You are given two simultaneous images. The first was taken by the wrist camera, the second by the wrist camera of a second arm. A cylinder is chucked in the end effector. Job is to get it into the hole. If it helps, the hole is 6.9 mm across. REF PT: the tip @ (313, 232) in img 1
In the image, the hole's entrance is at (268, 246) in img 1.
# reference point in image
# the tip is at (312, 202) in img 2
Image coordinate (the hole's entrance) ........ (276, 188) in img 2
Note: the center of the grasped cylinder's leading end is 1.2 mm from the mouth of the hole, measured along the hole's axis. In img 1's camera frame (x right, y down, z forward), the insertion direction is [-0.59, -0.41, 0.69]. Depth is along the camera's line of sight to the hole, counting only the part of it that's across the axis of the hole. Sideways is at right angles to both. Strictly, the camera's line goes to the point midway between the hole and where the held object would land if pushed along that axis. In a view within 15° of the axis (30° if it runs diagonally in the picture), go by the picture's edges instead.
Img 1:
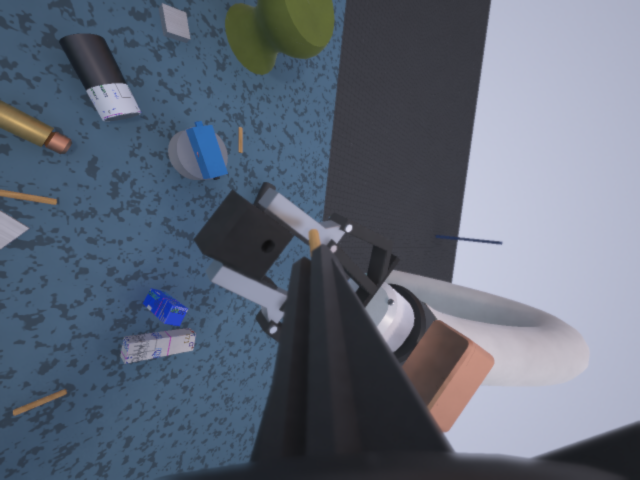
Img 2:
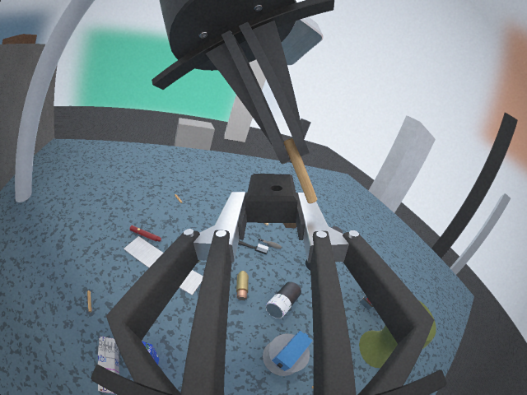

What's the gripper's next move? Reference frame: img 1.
Tilt the cylinder's back end 24 deg up in the image and 21 deg away from the camera, pivoting on its tip. Move the cylinder 18.7 mm down in the image and 16.2 mm towards the camera. Then slide it straight in.
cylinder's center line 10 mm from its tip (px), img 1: (314, 242)
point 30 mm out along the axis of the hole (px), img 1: (303, 280)
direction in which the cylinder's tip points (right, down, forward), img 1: [-0.09, -0.51, 0.86]
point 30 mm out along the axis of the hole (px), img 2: (277, 136)
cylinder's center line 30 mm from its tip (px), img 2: (290, 146)
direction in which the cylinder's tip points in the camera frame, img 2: [0.38, 0.91, 0.13]
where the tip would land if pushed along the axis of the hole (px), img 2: (312, 204)
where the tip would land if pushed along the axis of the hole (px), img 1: (312, 231)

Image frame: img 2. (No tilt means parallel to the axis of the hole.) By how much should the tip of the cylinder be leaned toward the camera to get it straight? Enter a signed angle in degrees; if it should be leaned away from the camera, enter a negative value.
-19°

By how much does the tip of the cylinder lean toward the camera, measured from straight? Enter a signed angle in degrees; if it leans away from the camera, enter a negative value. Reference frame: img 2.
19°

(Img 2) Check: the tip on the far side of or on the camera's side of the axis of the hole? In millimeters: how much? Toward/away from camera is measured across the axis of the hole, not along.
camera's side, 14.5 mm
